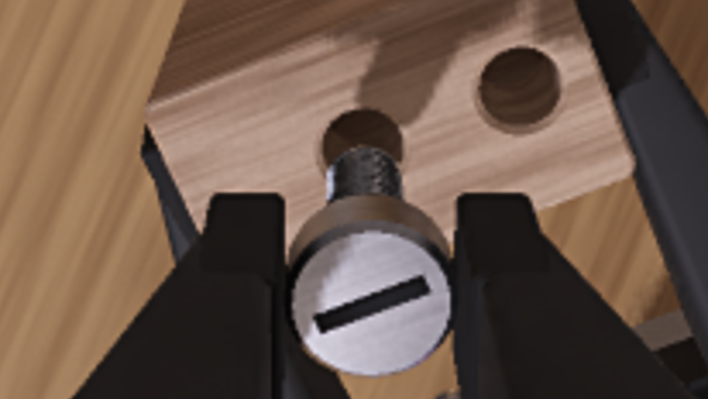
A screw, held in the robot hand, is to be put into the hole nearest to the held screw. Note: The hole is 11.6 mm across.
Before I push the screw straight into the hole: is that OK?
Yes. It's lined up and straight, so guide it straight in.

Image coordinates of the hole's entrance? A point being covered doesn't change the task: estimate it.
(363, 150)

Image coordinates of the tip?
(364, 179)

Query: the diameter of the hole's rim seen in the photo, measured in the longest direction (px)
84 px

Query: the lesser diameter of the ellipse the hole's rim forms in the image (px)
77 px

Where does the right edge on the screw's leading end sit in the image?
(401, 177)

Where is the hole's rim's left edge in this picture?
(321, 152)

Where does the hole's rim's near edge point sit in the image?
(360, 111)

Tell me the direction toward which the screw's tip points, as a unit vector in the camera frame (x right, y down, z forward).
[-0.01, -0.27, 0.96]

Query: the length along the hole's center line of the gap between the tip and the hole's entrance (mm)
10 mm

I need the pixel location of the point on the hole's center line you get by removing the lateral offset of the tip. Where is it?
(364, 181)

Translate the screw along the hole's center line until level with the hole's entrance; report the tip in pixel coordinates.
(362, 148)

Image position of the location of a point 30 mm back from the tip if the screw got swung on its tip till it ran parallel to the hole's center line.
(370, 291)
